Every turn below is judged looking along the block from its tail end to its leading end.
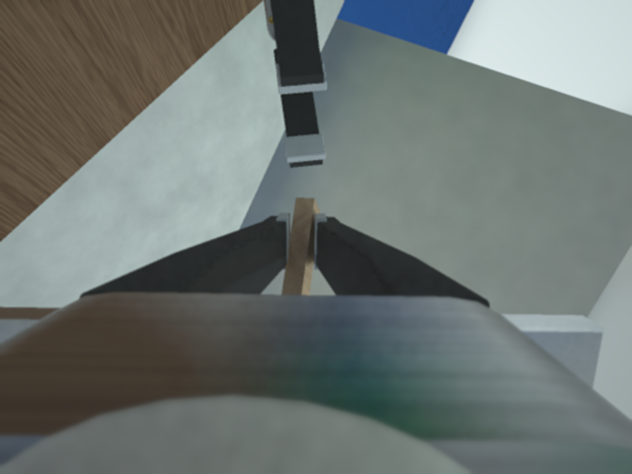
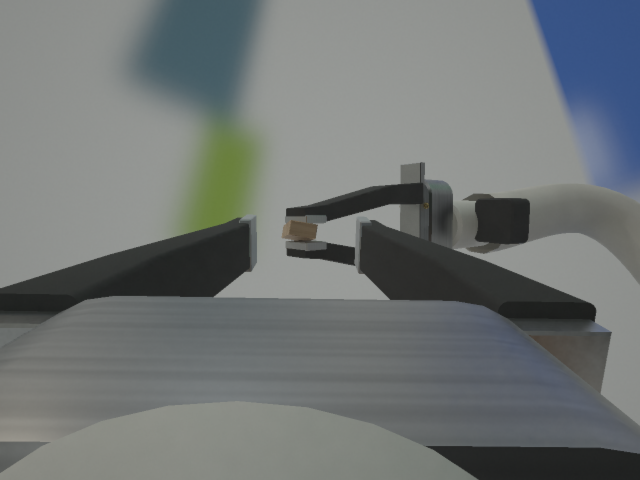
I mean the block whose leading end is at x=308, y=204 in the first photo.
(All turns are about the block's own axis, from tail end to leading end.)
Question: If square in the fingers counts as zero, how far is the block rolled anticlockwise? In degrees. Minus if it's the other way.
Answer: +11

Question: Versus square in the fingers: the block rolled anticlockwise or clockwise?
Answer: anticlockwise
